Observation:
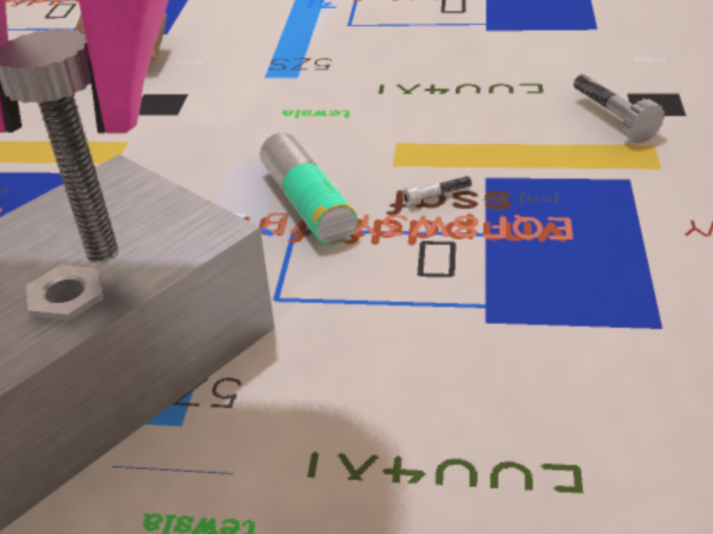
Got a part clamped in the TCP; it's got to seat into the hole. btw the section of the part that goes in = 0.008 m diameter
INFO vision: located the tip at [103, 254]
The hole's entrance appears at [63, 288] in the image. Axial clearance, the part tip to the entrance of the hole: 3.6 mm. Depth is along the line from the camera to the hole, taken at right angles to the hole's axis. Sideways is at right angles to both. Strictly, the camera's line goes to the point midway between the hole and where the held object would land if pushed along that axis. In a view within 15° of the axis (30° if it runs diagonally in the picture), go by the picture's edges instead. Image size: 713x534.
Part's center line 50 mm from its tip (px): [43, 58]
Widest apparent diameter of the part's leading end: 33 px
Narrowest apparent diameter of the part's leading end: 18 px
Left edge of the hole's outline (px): [44, 294]
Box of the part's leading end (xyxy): [87, 245, 119, 264]
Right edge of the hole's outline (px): [82, 283]
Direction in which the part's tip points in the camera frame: [0.08, 0.77, 0.64]
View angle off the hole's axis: 54°
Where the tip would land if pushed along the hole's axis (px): [106, 266]
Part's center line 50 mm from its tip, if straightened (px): [46, 59]

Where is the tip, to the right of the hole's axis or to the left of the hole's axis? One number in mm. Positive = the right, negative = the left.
11

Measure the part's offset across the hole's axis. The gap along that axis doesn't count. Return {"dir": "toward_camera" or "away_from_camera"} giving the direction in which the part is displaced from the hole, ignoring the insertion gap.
{"dir": "away_from_camera"}

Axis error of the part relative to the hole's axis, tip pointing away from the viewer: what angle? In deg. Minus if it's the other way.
-1

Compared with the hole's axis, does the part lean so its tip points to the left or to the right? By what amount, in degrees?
Right, 1°
